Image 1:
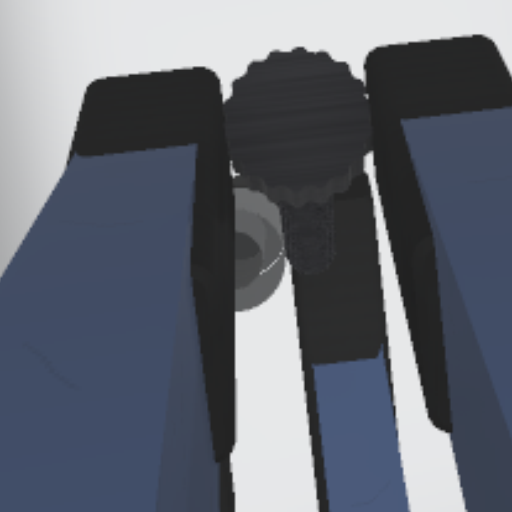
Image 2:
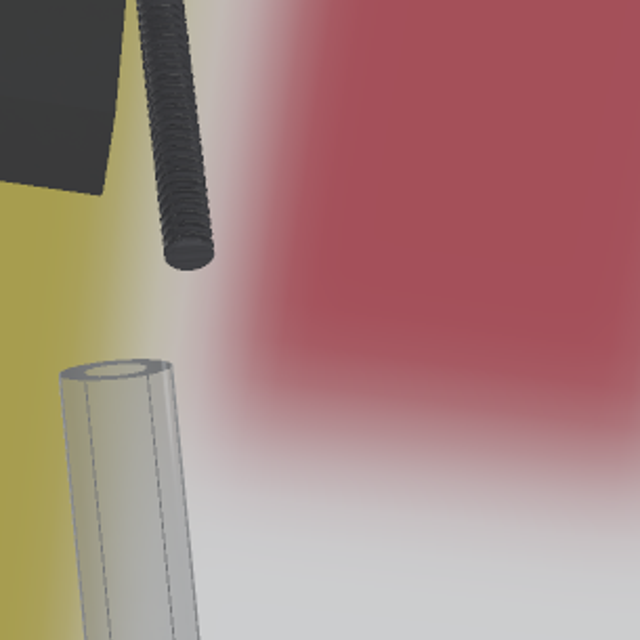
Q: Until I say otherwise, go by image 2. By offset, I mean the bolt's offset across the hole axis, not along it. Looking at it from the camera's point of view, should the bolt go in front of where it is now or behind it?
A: front

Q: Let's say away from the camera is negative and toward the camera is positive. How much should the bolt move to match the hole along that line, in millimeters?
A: +1.1 mm

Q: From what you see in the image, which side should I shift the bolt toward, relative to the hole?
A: The left

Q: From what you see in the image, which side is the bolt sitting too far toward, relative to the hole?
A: The right

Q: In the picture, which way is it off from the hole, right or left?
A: right

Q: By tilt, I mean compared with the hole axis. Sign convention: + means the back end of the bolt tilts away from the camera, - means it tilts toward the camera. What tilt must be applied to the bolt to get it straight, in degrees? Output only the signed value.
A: -21

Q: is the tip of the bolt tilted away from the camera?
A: no

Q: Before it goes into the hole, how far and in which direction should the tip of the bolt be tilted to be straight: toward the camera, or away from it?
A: 21° away from the camera
